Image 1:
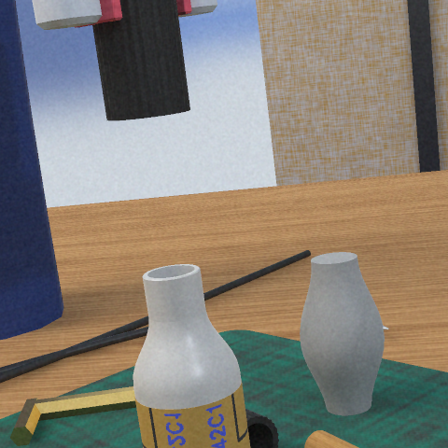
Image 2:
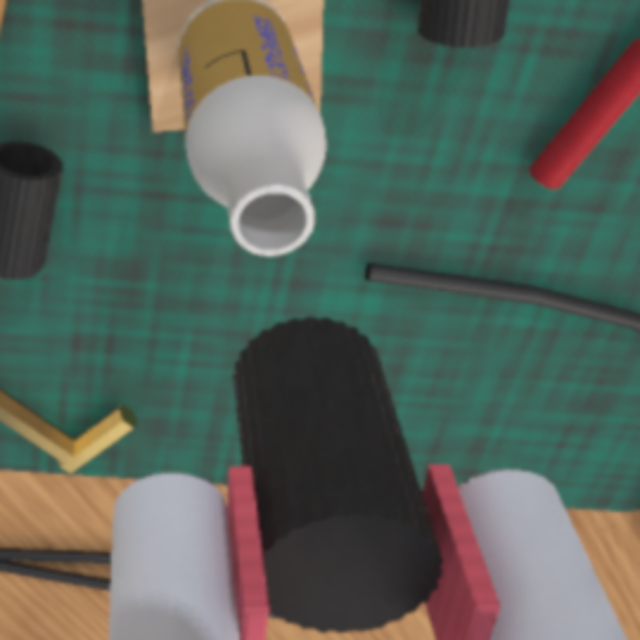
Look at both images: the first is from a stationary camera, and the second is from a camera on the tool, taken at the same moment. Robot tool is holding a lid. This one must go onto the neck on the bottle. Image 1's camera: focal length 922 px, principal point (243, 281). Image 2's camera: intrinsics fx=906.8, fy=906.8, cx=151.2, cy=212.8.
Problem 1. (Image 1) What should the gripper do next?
It's lined up and straight, so guide it straight on.
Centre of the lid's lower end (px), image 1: (148, 115)
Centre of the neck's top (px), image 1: (171, 271)
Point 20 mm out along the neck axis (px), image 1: (159, 191)
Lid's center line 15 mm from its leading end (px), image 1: (139, 49)
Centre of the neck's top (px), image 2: (272, 222)
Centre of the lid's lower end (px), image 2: (306, 374)
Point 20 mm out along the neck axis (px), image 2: (288, 293)
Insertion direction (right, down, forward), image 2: [-0.01, -0.53, 0.85]
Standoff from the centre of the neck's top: 38.3 mm
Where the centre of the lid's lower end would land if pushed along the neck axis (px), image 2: (272, 220)
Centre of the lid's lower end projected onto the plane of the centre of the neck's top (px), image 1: (171, 271)
